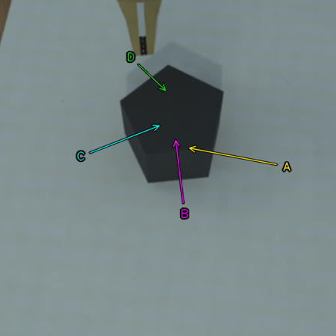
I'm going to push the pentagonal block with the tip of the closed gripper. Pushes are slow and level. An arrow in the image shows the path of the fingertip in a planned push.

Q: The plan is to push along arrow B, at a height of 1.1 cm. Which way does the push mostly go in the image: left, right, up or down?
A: up

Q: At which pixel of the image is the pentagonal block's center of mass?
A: (173, 127)

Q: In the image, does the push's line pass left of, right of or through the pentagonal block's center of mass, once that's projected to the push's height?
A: Through it

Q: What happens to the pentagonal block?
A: It slides along with almost no turn.
